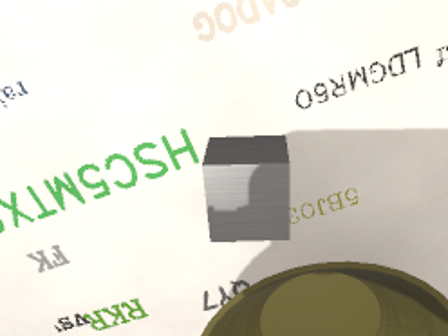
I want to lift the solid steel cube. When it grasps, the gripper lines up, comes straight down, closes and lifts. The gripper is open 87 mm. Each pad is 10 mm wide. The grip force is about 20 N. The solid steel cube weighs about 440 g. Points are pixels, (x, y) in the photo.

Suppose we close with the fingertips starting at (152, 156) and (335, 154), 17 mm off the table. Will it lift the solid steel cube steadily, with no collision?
Yes.
